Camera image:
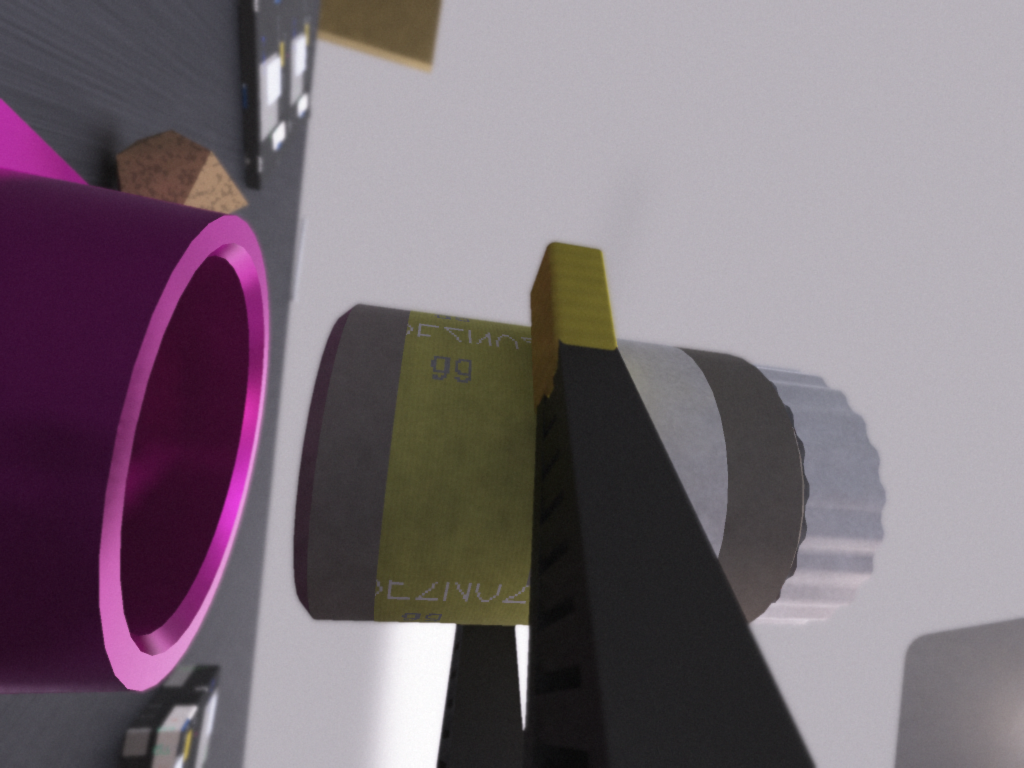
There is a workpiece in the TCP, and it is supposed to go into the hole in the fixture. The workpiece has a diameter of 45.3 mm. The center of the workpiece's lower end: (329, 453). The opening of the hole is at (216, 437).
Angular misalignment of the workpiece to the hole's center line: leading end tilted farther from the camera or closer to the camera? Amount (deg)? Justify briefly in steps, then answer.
Leading end at (329, 453)
50 mm back along its center line: (640, 478)
If it were straight, that would be at (627, 482)
The difference has a component of 13.7 px closer to the camera
At about 3.01 px/mm, that's 13.7 / 3.01 = 4.6 mm
Its rear end leans asin(4.6 / 50) = 5° that way, so its leading end points farther from the camera
Final answer: 5 degrees farther
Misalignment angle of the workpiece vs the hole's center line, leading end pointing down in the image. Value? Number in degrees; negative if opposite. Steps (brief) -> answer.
Leading end at (329, 453)
50 mm back along its center line: (640, 478)
If it were straight, that would be at (627, 482)
The difference has a component of 4.8 px up in the image
At about 5.9 px/mm, that's 4.8 / 5.9 = 0.8 mm
Its rear end leans asin(0.8 / 50) = 1° that way, so its leading end points down in the image
Final answer: 1
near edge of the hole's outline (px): (144, 429)
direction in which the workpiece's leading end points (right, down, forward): [-0.98, -0.11, -0.18]
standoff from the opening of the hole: 15.0 mm
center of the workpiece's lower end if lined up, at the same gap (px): (329, 449)
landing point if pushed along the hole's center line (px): (218, 442)
